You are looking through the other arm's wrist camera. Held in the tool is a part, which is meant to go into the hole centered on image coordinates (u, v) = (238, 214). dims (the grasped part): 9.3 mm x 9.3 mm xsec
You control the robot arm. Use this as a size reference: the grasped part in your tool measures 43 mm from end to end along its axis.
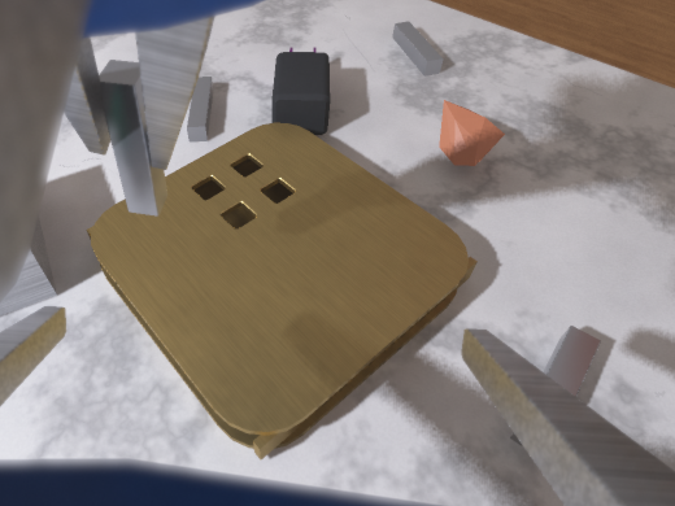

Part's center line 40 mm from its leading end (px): (124, 82)
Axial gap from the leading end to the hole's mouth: 41.6 mm
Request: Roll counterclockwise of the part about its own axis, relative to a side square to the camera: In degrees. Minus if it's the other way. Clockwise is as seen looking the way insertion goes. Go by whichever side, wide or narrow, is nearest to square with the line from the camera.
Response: -26
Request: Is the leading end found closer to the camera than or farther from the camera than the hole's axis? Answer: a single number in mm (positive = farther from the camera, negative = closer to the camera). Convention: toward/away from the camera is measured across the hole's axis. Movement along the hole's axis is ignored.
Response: -26.7
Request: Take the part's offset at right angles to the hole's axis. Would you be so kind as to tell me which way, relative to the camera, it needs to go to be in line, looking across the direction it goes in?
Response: Away from the camera
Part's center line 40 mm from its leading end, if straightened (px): (114, 84)
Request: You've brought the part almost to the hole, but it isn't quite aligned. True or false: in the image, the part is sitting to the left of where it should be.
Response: True
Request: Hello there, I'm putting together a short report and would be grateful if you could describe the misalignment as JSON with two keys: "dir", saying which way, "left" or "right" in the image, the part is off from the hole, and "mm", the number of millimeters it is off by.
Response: {"dir": "left", "mm": 28.8}
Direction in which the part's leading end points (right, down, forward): [0.00, 0.67, 0.74]
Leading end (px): (148, 202)
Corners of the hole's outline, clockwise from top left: (219, 213), (240, 200), (257, 215), (236, 229)
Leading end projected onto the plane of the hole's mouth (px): (171, 283)
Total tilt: 3°
